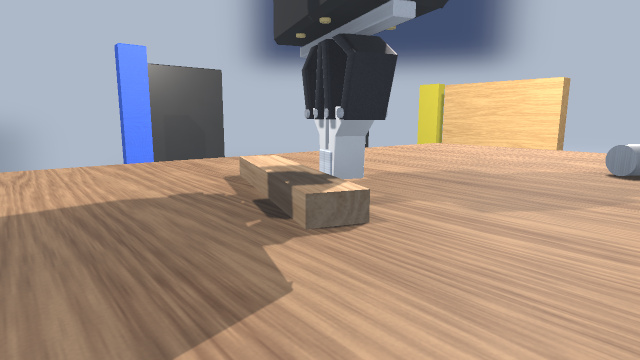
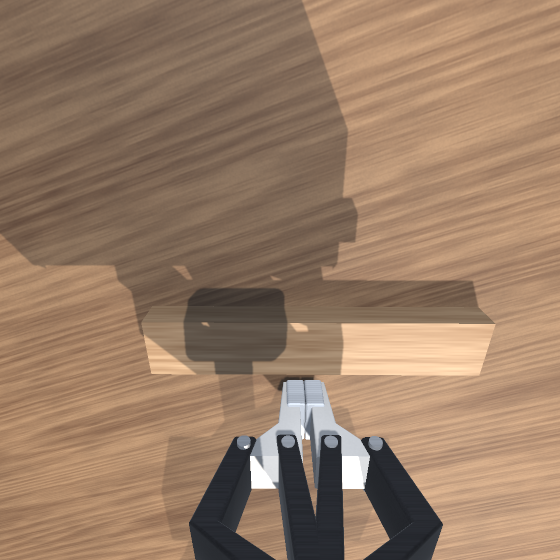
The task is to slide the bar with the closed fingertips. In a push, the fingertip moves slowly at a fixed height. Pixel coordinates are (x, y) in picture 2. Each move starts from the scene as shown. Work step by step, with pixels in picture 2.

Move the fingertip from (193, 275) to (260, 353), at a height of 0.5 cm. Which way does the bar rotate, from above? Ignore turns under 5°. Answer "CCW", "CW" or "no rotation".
Center of mass: (315, 340)
Looking along the push, its line passes 2.3 cm right of the center of mass.
Pushing on the right turns it counterclockwise.
Answer: CCW

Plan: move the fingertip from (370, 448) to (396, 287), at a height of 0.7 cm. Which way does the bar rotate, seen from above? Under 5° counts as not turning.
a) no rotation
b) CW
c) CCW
Center of mass: (315, 340)
Looking along the push, its line passes 2.9 cm right of the center of mass.
Pushing on the right turns it counterclockwise.
Answer: c

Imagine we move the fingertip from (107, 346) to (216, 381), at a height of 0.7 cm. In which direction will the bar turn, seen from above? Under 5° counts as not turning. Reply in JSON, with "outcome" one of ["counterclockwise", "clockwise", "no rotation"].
Center of mass: (315, 340)
Looking along the push, its line passes 3.5 cm right of the center of mass.
Pushing on the right turns it counterclockwise.
Answer: {"outcome": "counterclockwise"}
